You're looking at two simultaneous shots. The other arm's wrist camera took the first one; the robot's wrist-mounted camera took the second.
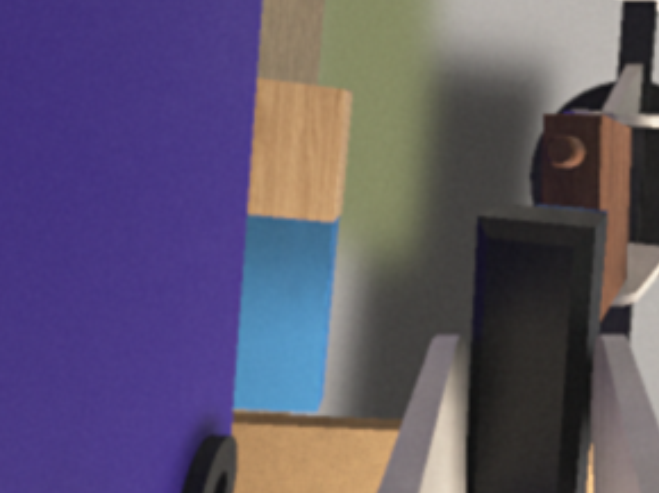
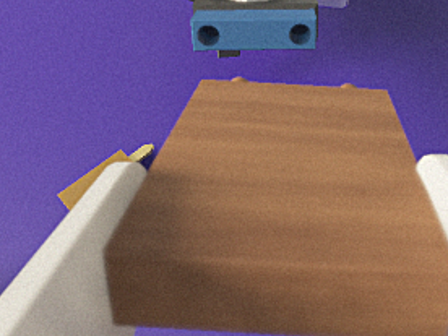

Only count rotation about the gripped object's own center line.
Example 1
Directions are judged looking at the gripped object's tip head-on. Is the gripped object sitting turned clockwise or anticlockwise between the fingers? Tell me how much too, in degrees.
anticlockwise, 3°

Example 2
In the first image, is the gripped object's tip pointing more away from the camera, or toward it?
toward
